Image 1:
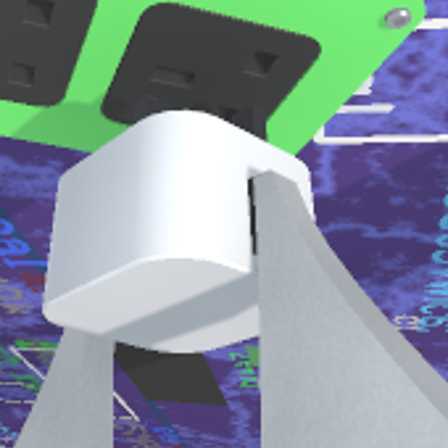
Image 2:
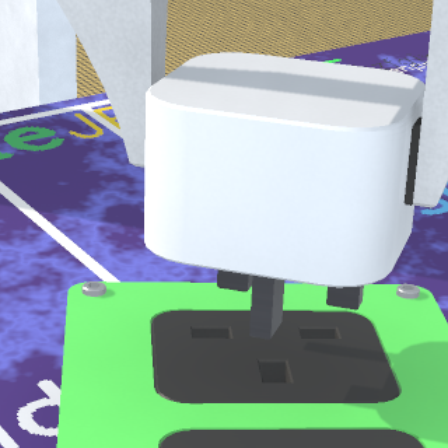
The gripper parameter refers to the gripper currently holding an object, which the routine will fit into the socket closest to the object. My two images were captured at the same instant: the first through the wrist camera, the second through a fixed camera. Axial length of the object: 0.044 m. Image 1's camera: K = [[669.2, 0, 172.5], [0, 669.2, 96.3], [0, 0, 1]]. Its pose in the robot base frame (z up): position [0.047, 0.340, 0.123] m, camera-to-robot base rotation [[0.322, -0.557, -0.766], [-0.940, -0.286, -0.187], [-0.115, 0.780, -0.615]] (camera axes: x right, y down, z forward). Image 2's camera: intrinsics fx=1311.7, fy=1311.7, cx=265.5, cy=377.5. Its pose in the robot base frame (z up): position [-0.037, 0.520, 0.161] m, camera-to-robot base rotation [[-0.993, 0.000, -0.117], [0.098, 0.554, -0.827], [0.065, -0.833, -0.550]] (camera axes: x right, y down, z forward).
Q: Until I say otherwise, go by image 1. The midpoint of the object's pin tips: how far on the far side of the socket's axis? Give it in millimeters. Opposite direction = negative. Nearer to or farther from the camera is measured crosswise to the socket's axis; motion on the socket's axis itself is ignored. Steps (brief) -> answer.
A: Image 1: tip at (182, 117), socket at (203, 83)
Image 2: tip at (276, 314), socket at (270, 353)
Let g be the gap along the axis, d the offset away from image 1's camera, and s the offset to the right in image 1
s ≈ -5.0 mm
In image 1 it looks 7.2 mm out along the axis: 0.79 g + 0.61 d + 0.01 s = 7.2
In image 2 it looks 0.6 mm across the axis (right is positive): 0.88 d - 0.47 s = 0.6
Solving: g = 10.7 mm, d = -2.0 mm
Final answer: -2.0
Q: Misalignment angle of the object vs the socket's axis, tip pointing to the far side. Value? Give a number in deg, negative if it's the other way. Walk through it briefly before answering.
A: If it were straight, the object would be seen about 55° from end-on
It's seen about 55° from end-on
Its tail end leans 55 - 55 = 0°
Final answer: 0
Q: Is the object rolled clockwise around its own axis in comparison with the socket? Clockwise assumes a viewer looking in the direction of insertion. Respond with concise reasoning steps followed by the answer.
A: Across its tip, its midline runs from (141, 96) to (219, 135)
Matched to the socket, that would run from (131, 106) to (230, 126)
So it's rolled about 22° clockwise
Final answer: Yes
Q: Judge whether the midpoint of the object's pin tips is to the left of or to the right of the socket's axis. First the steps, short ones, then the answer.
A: Tip at (182, 117), socket at (203, 83)
Gap along the axis ≈ 10.7 mm
Pushed straight in, it lands at (182, 78)
Its miss has a component of 21.5 px left
Scale that way ≈ 4.32 px/mm
Offset = 21.5 / 4.32 = 5.0 mm
Final answer: Left
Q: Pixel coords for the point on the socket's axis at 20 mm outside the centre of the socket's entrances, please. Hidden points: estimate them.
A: (205, 157)
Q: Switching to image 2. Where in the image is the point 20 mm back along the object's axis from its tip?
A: (282, 214)
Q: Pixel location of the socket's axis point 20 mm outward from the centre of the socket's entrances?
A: (276, 258)
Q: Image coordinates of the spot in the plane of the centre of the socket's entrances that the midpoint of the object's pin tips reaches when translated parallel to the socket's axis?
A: (273, 365)
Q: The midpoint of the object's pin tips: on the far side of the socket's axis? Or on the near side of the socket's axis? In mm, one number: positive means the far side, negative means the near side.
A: -5.3
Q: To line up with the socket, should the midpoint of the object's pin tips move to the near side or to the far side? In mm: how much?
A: 5.3 mm to the far side
